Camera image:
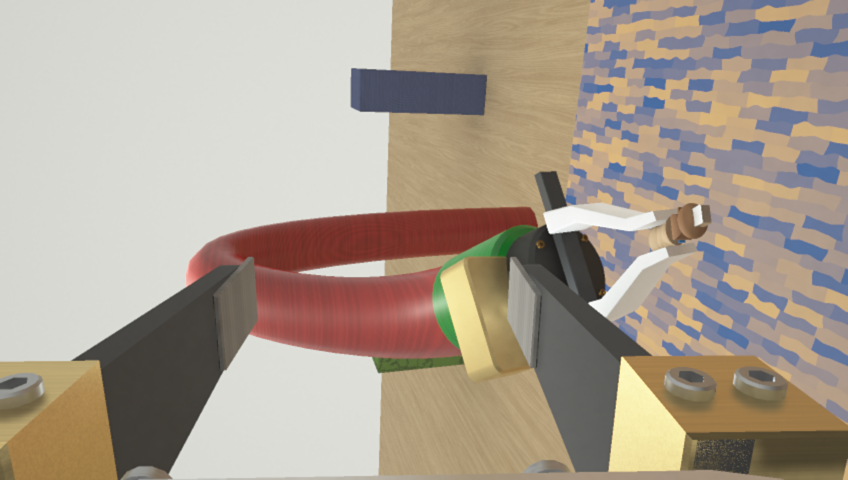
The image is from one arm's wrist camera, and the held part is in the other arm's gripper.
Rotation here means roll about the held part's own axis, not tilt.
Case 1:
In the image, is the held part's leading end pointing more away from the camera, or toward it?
toward
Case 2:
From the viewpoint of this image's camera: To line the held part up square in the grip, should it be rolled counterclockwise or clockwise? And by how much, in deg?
counterclockwise, 15.1°
